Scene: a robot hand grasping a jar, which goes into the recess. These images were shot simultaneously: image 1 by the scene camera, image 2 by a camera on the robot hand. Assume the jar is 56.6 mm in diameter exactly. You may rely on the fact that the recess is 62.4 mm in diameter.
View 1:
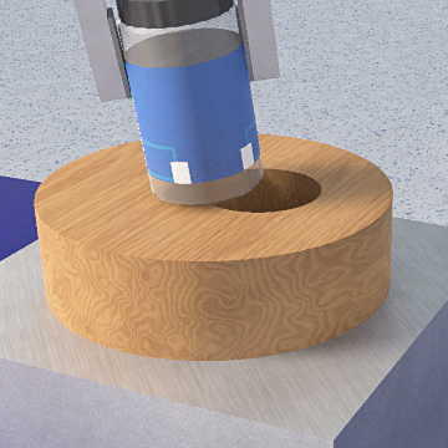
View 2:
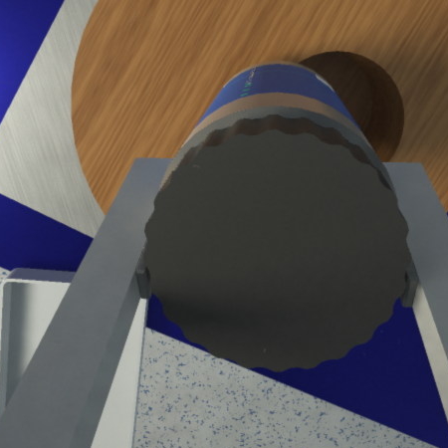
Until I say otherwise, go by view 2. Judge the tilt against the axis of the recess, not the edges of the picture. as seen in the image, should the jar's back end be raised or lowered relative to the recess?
it should be raised.
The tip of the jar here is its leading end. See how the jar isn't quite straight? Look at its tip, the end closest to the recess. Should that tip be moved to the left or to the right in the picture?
Left
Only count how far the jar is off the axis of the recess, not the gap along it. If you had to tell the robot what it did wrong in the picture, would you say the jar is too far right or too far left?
I'd say it's too far left.
